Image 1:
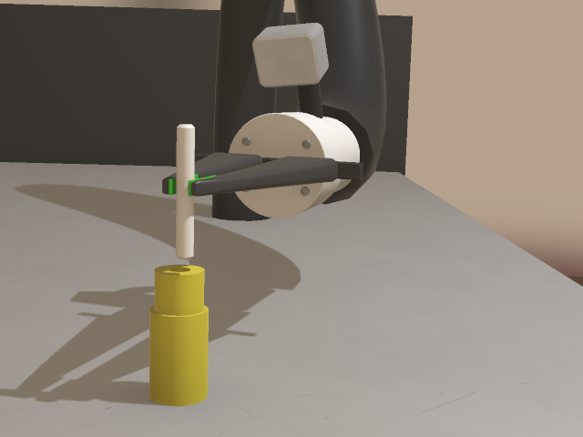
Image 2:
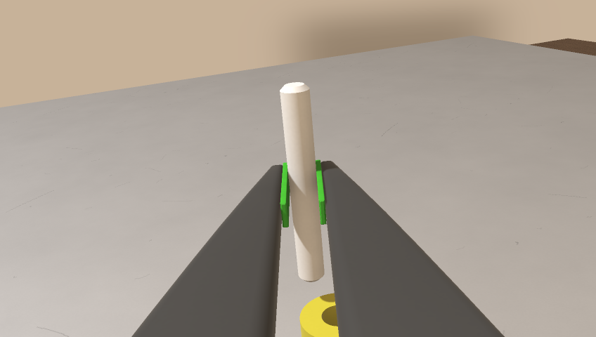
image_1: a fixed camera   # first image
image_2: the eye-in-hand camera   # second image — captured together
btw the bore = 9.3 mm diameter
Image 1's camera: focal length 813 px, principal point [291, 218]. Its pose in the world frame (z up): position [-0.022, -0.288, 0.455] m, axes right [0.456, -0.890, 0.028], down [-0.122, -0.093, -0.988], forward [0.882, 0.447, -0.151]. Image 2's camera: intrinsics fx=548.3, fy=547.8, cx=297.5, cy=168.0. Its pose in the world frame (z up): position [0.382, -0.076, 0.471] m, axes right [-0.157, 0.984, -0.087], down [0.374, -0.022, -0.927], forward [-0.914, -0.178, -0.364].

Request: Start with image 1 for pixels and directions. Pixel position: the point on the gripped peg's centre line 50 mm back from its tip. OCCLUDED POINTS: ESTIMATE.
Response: [185, 137]
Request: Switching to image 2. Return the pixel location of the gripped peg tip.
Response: [311, 277]
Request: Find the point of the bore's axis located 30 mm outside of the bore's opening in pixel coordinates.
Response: [331, 216]
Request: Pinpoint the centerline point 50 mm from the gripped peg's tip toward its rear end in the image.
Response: [296, 104]
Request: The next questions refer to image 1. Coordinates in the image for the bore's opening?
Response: [179, 269]
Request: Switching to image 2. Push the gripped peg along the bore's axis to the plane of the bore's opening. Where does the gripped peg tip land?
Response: [313, 298]
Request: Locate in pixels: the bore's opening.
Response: [338, 315]
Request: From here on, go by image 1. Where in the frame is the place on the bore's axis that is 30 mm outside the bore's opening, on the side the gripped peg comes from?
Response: [180, 200]
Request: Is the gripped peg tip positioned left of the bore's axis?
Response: No
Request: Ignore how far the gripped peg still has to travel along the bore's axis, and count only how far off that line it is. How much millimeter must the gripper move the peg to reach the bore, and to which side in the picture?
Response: 2 mm to the left
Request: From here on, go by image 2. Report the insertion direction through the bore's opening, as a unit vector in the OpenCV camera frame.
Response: [0.09, 0.93, 0.36]
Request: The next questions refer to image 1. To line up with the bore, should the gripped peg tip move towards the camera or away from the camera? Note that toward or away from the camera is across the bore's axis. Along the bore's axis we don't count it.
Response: Away
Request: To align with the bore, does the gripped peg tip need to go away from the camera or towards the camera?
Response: Away
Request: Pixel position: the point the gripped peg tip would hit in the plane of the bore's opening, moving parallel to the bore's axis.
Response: [184, 275]
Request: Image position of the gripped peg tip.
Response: [184, 258]
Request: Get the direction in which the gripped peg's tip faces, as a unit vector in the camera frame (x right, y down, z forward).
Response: [-0.03, 0.99, 0.15]
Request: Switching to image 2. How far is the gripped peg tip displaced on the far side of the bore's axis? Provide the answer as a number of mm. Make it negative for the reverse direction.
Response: 9
